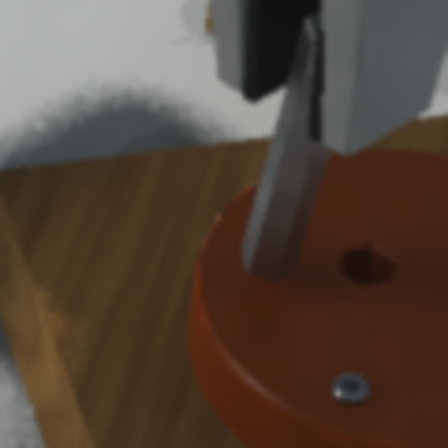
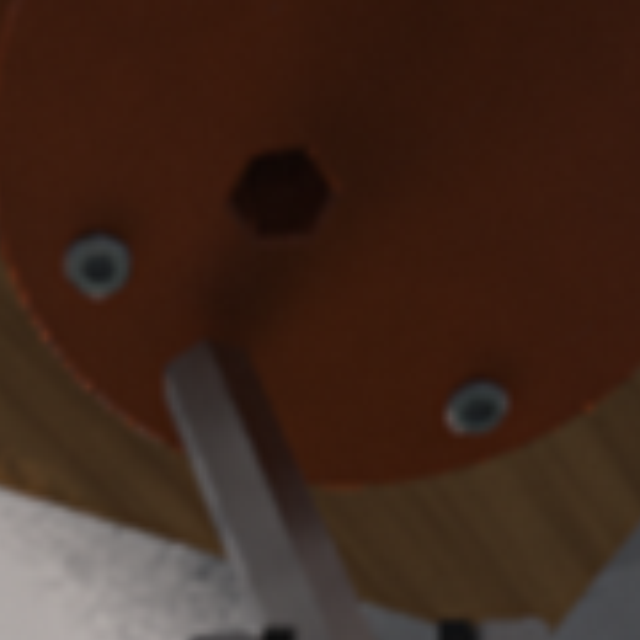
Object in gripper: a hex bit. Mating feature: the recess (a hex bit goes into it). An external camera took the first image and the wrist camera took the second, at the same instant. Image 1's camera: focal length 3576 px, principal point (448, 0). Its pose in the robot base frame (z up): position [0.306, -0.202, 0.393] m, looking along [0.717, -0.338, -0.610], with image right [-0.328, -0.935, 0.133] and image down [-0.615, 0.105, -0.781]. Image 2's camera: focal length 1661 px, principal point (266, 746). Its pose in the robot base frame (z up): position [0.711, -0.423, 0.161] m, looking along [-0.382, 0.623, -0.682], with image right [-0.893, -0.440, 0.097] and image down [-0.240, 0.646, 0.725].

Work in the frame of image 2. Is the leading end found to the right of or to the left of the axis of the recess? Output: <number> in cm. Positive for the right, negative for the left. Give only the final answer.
-0.88
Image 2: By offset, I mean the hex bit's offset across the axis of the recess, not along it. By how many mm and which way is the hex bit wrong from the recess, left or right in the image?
8.8 mm left
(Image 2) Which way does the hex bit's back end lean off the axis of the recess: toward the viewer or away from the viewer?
away
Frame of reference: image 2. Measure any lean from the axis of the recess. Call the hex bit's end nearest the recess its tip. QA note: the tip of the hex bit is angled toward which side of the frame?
Left
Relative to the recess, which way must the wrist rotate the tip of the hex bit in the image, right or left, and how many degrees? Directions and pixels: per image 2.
Right, 9.8 degrees
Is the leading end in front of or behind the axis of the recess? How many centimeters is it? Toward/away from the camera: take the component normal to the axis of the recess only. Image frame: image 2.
1.34 cm behind
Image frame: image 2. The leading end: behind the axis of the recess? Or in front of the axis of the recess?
behind
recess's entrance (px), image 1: (366, 263)
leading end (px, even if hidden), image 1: (267, 262)
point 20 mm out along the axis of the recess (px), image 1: (383, 162)
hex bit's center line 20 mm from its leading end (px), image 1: (290, 180)
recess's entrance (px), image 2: (282, 198)
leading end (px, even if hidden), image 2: (206, 373)
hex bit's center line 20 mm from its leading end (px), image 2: (269, 526)
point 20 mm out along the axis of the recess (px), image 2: (310, 332)
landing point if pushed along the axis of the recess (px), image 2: (203, 352)
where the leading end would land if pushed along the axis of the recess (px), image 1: (265, 278)
